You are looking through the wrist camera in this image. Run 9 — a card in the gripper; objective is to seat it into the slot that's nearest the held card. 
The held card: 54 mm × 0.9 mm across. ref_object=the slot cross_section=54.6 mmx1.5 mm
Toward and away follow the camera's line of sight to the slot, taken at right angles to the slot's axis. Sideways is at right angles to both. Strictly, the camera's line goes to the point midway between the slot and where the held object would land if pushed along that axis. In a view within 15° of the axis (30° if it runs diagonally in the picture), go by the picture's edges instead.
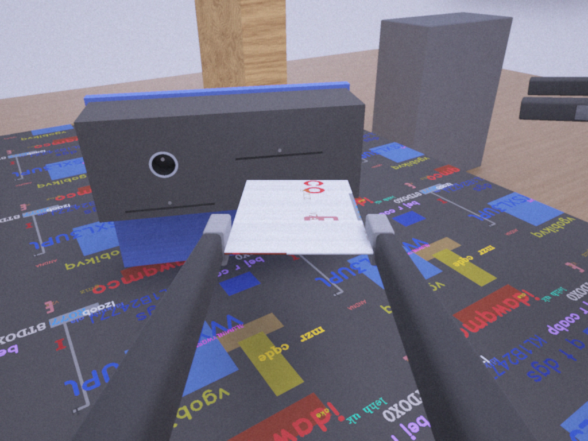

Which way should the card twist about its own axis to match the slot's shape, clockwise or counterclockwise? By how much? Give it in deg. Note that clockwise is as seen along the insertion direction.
Counterclockwise, 1°

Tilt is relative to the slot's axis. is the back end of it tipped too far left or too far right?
left

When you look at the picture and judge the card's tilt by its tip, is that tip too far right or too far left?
The tip is too far right.

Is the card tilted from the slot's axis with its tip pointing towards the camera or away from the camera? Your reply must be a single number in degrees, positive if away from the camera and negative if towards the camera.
11

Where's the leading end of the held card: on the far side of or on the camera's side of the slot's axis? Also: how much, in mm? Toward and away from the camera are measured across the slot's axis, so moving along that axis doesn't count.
Camera's side, 0.6 mm
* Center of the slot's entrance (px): [279, 155]
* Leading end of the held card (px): [297, 181]
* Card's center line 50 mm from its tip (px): [298, 216]
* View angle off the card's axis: 18°
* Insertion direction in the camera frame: [-0.19, -0.49, 0.85]
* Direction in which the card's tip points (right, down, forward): [0.00, -0.39, 0.92]
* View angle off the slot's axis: 24°
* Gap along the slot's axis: 41.5 mm
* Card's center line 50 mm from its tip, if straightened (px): [318, 228]
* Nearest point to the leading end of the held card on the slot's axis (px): [292, 184]
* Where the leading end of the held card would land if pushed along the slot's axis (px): [284, 152]
